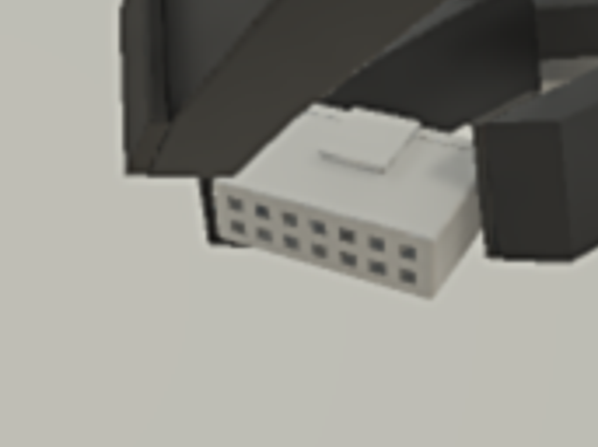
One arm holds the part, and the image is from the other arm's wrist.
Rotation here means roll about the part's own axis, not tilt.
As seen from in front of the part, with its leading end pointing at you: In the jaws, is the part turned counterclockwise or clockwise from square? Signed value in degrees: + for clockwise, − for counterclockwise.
16.4

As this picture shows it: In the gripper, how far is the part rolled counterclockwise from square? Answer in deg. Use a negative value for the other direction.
-16.4
